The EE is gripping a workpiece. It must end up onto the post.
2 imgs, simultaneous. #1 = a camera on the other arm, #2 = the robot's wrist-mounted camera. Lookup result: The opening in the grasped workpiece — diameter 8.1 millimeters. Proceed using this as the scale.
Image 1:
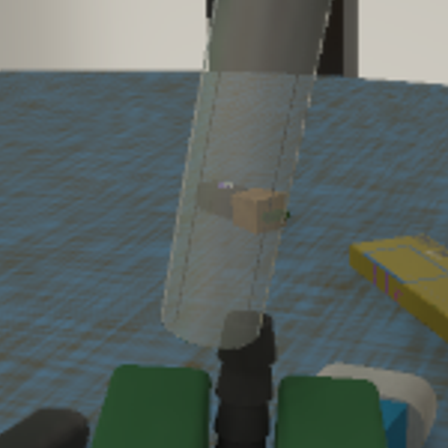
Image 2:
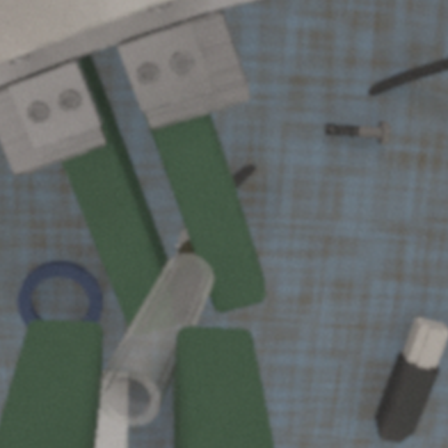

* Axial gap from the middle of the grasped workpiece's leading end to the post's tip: 3.6 mm
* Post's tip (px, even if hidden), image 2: [186, 314]
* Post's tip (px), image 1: [249, 319]
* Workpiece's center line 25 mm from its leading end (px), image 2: [165, 323]
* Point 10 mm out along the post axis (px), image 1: [253, 244]
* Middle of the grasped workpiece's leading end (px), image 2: [188, 276]
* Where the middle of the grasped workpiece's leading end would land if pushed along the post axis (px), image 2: [189, 270]
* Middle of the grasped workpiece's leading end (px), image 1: [210, 325]
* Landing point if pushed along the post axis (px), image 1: [208, 353]
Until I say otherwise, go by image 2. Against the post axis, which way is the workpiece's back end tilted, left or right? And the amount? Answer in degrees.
8° left
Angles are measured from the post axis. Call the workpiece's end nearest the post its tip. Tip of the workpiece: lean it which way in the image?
Left
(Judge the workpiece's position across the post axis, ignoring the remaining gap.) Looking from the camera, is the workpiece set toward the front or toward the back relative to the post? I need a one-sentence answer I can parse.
It is set toward the front.
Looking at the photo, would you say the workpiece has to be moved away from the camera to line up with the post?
Yes
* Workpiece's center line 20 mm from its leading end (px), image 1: [241, 162]
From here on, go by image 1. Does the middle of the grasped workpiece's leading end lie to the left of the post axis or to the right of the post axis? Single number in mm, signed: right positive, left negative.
-4.7
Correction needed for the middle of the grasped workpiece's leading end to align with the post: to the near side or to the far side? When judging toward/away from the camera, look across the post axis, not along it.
Far side
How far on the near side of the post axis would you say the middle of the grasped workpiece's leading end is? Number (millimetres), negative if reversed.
10.5
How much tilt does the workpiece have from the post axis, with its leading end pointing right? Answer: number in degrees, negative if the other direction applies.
-7
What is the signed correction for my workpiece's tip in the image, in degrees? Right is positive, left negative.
7°
